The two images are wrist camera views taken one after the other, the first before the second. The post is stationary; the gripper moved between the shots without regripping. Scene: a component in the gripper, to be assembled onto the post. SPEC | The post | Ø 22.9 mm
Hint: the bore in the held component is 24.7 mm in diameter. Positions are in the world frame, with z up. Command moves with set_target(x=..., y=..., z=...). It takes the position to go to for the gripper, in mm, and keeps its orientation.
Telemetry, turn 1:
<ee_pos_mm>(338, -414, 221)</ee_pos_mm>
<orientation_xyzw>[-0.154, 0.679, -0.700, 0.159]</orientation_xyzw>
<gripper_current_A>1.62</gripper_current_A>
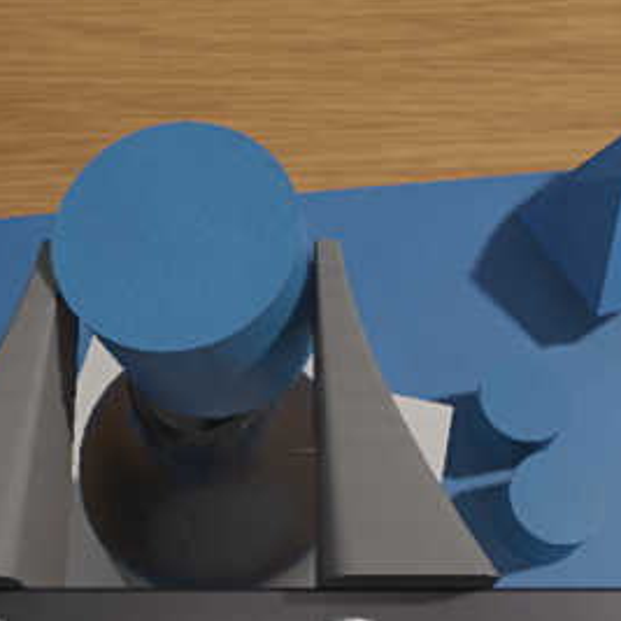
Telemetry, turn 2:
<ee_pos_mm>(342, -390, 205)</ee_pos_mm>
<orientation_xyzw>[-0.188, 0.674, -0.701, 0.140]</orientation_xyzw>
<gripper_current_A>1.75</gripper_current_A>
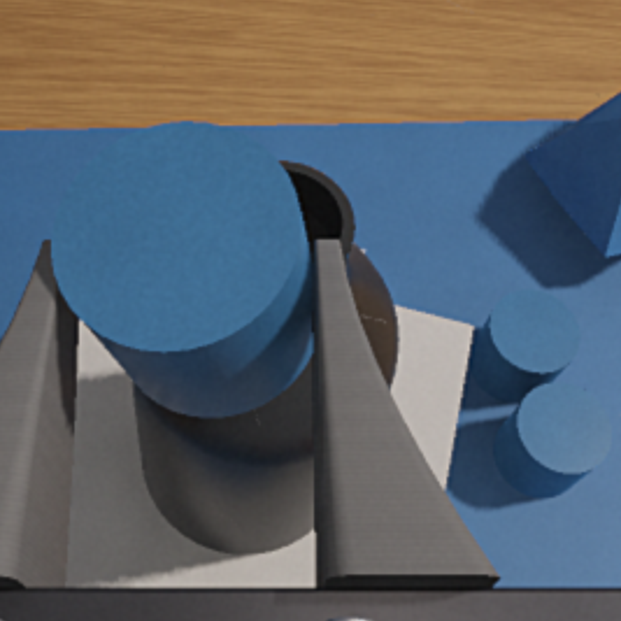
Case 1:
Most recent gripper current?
1.75 A

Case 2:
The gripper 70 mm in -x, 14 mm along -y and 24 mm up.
set_target(x=272, y=-404, z=229)

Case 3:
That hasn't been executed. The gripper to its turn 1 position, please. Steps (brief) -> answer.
Now at (342, -390, 205)
Move by (-4, -24, 16)
x: 342 - 4 = 338
y: -390 - 24 = -414
z: 205 + 16 = 221
Answer: set_target(x=338, y=-414, z=221)
